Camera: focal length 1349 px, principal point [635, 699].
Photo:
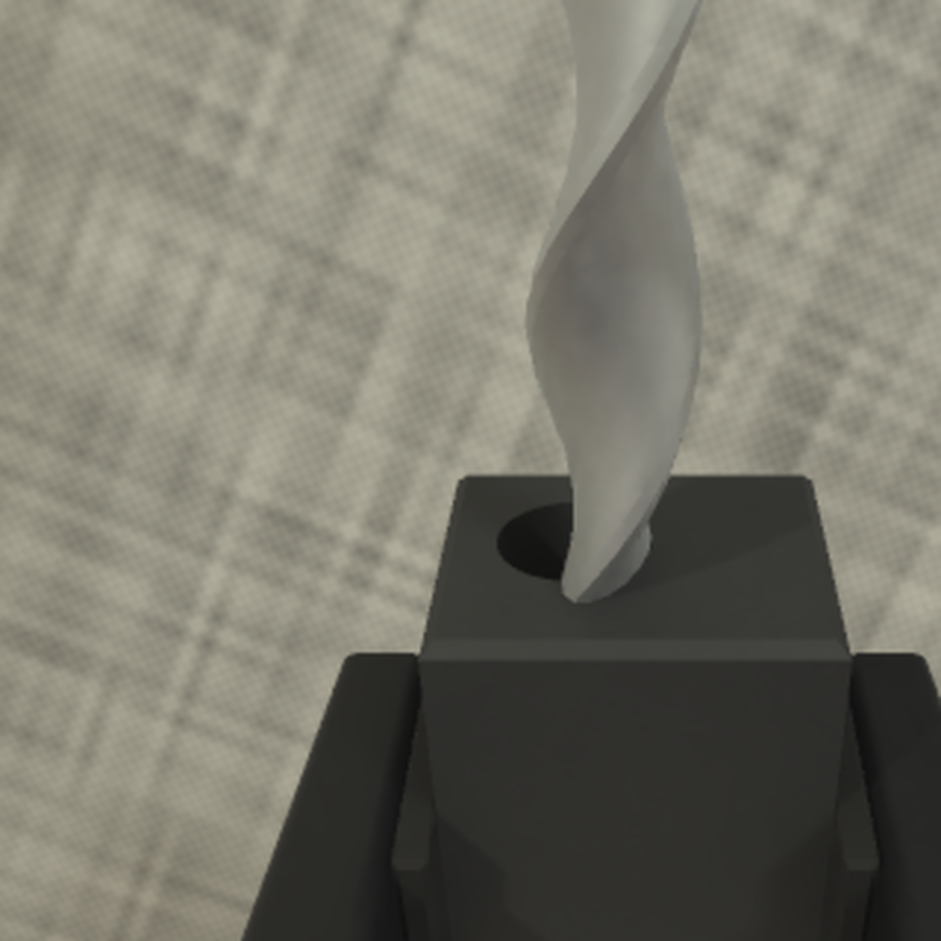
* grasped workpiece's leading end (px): [607, 558]
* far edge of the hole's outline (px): [574, 502]
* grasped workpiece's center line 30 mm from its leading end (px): [621, 71]
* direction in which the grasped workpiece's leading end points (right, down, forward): [-0.04, 0.74, 0.67]
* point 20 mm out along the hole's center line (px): [565, 240]
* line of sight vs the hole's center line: 60°
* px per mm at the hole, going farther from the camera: 7.6
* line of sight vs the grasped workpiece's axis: 54°
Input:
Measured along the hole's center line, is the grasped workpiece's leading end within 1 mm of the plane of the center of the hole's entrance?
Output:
yes
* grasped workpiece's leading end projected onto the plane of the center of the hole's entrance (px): [607, 565]
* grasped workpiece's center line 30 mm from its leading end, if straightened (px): [600, 55]
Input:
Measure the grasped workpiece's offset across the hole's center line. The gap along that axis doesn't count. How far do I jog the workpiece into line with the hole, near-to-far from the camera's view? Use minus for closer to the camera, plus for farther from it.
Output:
+3.4 mm
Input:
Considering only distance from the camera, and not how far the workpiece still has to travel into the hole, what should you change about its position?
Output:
Move it farther from the camera
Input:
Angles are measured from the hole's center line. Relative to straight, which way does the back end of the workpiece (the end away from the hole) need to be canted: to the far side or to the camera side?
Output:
Far side
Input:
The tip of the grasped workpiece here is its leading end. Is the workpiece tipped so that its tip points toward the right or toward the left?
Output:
Its tip points toward the left.
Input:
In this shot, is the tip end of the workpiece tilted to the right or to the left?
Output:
It's tilted to the left.
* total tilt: 6°
